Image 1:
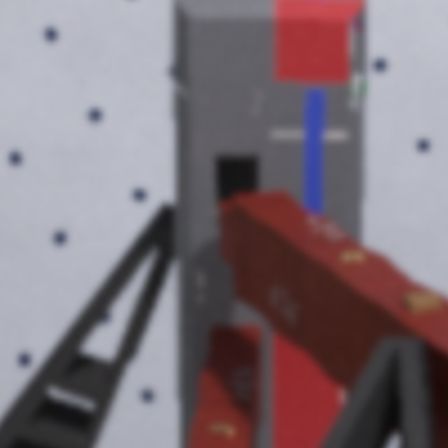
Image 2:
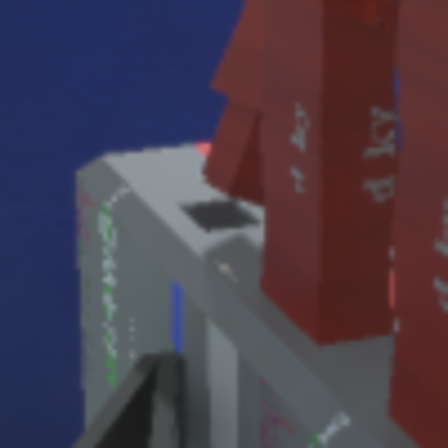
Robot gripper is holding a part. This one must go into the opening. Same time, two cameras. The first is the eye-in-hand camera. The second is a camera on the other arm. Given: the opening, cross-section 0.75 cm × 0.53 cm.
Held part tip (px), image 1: [233, 224]
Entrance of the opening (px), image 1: [235, 185]
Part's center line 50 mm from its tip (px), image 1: [413, 360]
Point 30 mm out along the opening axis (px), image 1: [218, 283]
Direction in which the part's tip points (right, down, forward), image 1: [-0.42, -0.21, 0.88]
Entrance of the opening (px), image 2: [220, 214]
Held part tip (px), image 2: [233, 195]
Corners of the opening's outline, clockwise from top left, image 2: [181, 205], [232, 198], [259, 223], [207, 230]
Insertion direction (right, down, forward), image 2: [0.01, 0.95, 0.32]
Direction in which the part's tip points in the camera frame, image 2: [-0.35, 0.93, 0.08]
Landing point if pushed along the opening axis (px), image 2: [233, 227]
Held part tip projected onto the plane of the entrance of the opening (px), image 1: [235, 215]
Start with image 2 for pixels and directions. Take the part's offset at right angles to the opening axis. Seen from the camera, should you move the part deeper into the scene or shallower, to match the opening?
Deeper
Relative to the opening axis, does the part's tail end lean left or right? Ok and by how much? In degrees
Right, 21°
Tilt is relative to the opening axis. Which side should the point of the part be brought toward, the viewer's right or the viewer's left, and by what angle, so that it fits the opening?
The viewer's right, 21°
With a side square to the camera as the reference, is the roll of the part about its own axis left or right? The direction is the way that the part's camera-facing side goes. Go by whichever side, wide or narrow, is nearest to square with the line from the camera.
Right
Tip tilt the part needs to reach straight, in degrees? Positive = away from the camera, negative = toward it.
+14°
